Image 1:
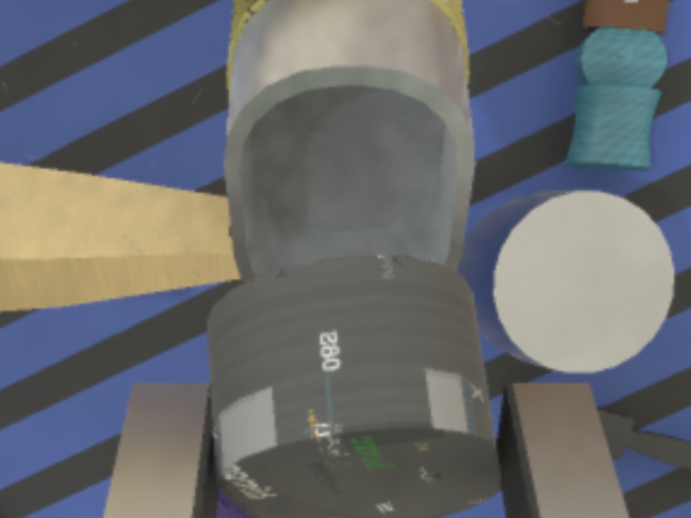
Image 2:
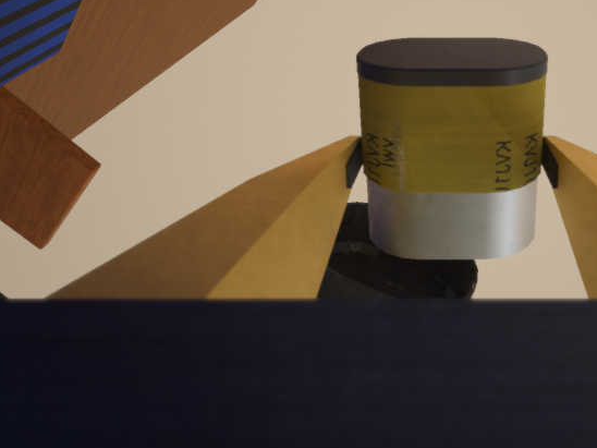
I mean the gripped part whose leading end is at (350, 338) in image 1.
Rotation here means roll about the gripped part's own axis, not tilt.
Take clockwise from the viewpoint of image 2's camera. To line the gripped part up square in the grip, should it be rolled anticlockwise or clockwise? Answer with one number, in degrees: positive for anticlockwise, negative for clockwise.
11
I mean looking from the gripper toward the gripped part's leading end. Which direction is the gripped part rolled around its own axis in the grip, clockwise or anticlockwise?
anticlockwise
